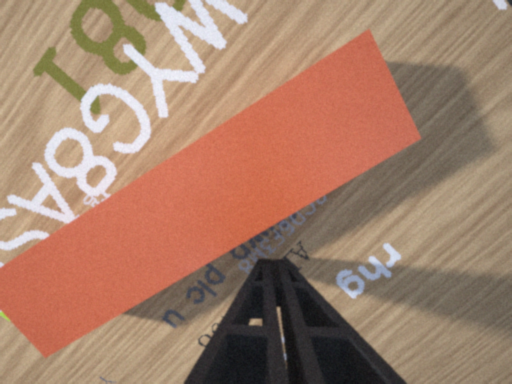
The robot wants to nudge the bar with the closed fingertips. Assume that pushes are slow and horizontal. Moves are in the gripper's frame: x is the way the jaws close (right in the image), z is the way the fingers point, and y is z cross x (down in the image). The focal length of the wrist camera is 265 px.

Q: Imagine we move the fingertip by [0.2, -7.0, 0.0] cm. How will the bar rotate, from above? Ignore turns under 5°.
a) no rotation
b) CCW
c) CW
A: b

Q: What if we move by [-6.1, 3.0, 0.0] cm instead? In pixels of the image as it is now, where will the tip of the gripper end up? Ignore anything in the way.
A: [133, 323]
